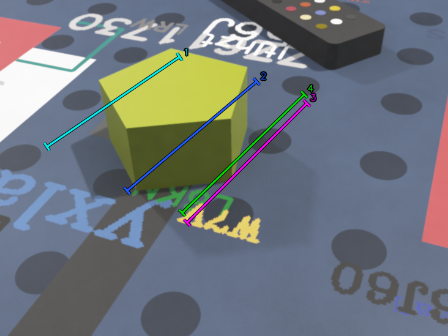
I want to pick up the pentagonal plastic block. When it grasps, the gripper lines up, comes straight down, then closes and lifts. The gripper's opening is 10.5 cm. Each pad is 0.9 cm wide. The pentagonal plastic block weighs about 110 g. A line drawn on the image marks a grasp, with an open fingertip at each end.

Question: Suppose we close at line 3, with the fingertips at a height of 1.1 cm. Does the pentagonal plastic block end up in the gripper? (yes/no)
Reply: no
